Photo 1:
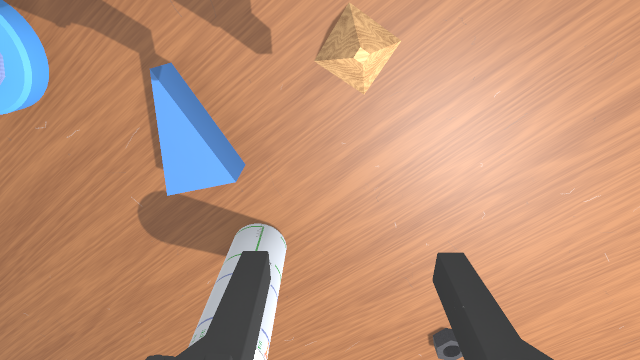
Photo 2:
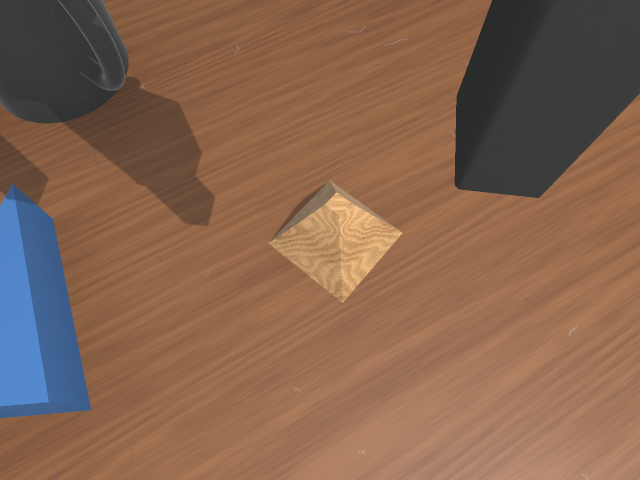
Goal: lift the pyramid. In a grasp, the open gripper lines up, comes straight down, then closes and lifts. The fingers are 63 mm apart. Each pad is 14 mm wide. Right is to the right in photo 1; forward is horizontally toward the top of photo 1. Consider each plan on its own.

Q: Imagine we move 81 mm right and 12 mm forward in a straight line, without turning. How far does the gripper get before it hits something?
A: All the way

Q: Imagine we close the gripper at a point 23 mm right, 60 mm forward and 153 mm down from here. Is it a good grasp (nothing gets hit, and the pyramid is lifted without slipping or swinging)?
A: No

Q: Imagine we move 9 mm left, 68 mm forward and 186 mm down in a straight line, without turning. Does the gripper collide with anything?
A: Yes
